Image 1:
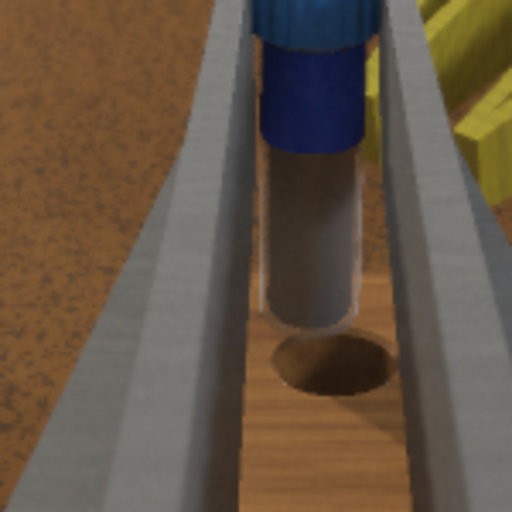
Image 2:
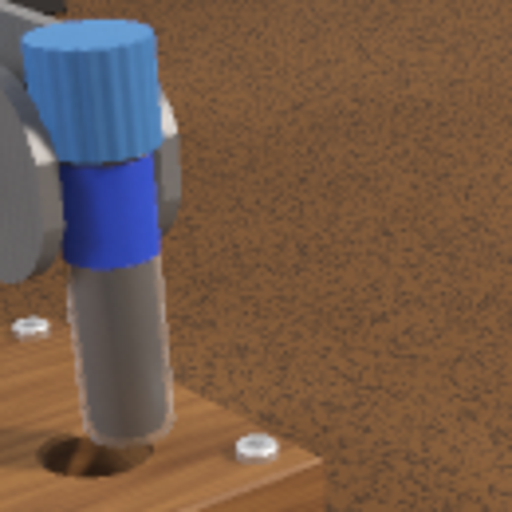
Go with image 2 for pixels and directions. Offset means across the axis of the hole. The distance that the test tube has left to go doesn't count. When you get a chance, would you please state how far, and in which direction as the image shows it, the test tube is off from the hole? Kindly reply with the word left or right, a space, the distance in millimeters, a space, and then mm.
right 4 mm

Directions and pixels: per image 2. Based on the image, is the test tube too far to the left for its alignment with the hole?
No

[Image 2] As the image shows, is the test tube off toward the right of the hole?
Yes

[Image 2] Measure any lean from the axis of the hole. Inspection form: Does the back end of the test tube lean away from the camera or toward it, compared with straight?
The back end leans 1.7° toward the camera.

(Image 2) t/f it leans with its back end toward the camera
true

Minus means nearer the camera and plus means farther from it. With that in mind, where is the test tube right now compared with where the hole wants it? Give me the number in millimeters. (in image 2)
-1 mm

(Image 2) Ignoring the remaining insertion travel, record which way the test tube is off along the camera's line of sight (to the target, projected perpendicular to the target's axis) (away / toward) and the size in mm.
Toward, 1 mm

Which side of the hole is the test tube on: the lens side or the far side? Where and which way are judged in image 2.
the lens side
